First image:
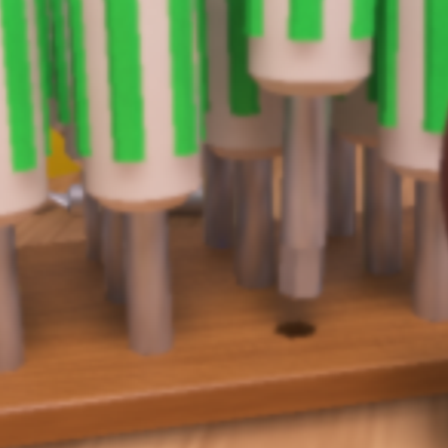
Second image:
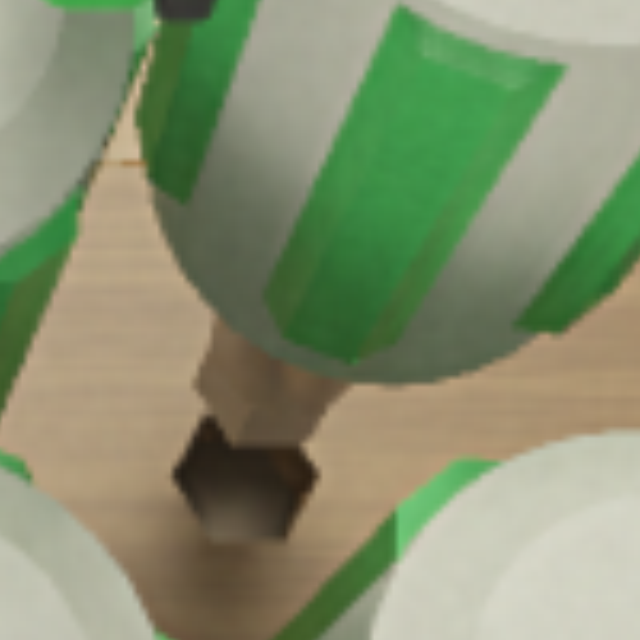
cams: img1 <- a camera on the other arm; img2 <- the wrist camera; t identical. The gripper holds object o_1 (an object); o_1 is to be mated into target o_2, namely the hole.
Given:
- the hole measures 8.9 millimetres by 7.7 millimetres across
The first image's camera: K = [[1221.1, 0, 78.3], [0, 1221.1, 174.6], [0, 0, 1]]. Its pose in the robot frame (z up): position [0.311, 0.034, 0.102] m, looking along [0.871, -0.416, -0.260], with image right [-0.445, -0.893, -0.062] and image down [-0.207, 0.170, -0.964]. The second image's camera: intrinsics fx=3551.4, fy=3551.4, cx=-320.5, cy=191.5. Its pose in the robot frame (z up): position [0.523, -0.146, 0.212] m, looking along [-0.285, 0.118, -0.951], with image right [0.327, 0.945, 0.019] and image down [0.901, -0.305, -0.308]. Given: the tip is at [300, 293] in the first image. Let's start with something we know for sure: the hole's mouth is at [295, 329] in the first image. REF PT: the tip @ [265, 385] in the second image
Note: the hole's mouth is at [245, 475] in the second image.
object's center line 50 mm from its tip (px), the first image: [309, 24]
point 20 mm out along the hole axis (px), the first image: [293, 229]
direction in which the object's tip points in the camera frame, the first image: [0.01, 0.97, 0.24]
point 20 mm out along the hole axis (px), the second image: [309, 388]
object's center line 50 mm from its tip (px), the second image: [410, 100]
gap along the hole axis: 8.6 mm
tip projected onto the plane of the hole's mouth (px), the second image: [239, 422]
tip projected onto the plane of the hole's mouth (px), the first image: [301, 336]

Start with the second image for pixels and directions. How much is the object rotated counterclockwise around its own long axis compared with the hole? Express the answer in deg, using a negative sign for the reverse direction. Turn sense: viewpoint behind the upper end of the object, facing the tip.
-1

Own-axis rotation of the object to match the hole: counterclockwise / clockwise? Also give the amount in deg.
counterclockwise, 1 deg

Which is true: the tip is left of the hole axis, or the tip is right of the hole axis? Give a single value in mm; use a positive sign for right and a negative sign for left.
-0.2

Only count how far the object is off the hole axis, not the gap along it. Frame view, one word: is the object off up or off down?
up

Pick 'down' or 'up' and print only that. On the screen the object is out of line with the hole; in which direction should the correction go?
down

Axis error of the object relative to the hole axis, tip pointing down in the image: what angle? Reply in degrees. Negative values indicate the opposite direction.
-1

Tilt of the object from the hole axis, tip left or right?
right

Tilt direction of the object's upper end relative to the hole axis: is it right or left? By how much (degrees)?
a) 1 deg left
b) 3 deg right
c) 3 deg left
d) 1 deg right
c

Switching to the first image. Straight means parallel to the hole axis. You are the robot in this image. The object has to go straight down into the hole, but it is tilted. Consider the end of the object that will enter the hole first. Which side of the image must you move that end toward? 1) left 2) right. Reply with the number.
2

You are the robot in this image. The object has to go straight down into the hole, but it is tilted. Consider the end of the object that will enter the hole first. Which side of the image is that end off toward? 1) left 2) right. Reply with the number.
1
